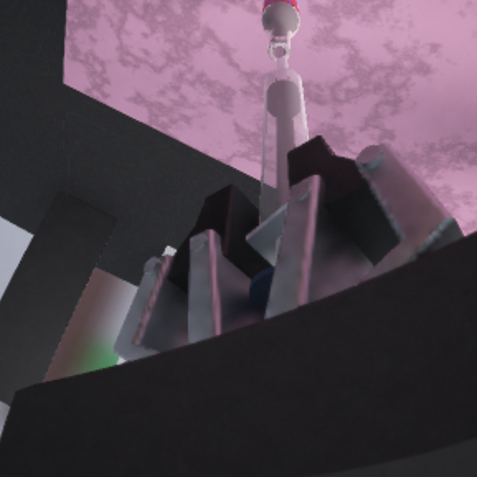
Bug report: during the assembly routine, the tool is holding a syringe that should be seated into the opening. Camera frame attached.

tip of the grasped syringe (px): (282, 61)
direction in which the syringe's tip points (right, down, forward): [0.07, -0.61, 0.79]
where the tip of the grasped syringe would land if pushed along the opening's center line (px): (282, 56)

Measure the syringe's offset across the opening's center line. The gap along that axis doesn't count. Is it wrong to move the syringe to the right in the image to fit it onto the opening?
Yes

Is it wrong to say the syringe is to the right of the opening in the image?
No

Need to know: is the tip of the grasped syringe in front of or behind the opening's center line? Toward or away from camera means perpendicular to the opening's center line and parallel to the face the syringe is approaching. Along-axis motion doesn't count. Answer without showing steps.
behind

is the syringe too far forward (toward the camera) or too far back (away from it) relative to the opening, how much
too far back, 1.7 mm

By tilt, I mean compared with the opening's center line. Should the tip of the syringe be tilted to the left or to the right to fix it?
The tip should be tilted to the right.
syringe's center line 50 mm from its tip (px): (285, 127)

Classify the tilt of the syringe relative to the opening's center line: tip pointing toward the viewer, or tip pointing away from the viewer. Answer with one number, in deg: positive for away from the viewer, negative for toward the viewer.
2

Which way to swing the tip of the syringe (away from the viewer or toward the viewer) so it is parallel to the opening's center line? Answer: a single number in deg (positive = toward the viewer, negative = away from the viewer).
2
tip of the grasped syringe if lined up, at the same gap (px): (278, 58)
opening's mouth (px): (279, 52)
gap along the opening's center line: 5.7 mm
